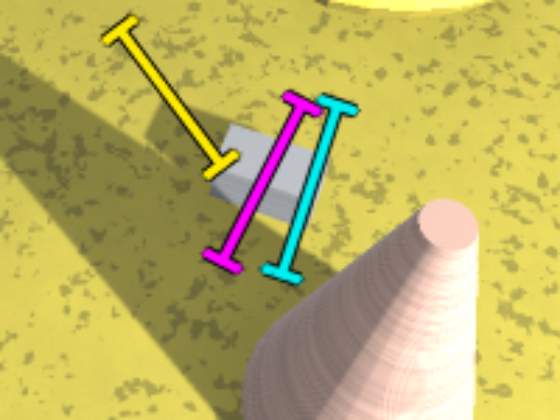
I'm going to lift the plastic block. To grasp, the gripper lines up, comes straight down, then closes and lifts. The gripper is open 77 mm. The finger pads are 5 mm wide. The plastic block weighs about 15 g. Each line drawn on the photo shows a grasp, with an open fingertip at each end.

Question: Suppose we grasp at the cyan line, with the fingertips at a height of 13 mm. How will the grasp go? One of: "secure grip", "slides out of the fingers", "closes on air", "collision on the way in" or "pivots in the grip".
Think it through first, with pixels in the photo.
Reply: Open fingertips: (281, 274) and (337, 105)
Way in: clear.
The fingers overlap it by 8 mm from their tips.
Width at the pads: 19 mm
Once gripped, the pads press on it head-on.
Weight: about 15 g
Center of mass: (268, 176), 16 mm horizontally from the middle of where it's gripped
The pads can hold that.
Answer: secure grip
